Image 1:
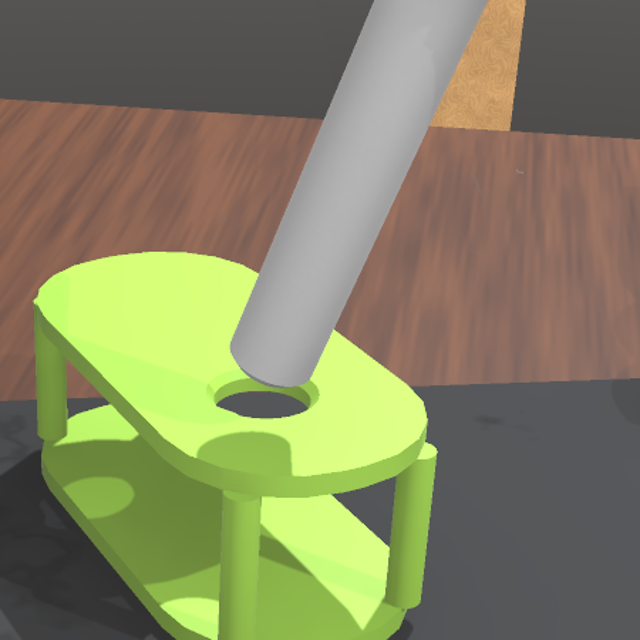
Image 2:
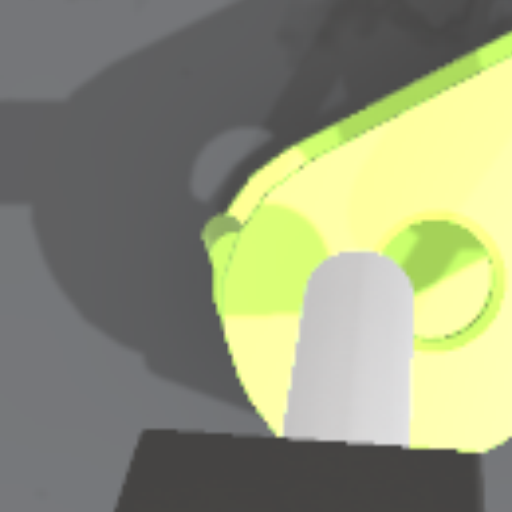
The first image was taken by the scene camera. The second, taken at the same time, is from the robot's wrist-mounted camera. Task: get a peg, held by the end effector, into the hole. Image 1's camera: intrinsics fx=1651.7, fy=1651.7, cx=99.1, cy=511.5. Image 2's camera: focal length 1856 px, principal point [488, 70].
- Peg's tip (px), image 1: [267, 366]
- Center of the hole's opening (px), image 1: [262, 392]
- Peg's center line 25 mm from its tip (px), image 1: [338, 206]
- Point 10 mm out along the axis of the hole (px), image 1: [265, 326]
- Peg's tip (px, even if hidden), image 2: [359, 294]
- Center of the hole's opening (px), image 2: [436, 281]
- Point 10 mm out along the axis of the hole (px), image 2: [451, 293]
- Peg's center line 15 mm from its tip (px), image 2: [353, 360]
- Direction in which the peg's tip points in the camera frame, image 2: [-0.02, -0.31, 0.95]
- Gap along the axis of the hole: 8.6 mm
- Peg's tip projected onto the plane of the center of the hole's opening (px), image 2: [350, 284]
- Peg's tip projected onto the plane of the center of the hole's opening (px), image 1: [264, 424]

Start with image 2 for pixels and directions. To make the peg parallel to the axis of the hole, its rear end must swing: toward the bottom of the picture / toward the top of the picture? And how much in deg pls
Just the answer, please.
17° up

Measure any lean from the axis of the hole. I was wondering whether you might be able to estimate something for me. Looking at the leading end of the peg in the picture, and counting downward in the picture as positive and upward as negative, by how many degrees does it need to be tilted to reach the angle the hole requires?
+17°

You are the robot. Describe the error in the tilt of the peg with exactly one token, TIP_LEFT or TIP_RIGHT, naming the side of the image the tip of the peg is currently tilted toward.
TIP_RIGHT

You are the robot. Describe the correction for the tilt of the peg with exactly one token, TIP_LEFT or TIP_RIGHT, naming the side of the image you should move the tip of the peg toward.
TIP_LEFT

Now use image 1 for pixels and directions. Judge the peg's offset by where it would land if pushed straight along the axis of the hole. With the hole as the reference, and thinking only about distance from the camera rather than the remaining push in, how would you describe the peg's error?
Closer to the camera than the target

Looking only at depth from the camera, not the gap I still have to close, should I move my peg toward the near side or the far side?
Toward the far side.
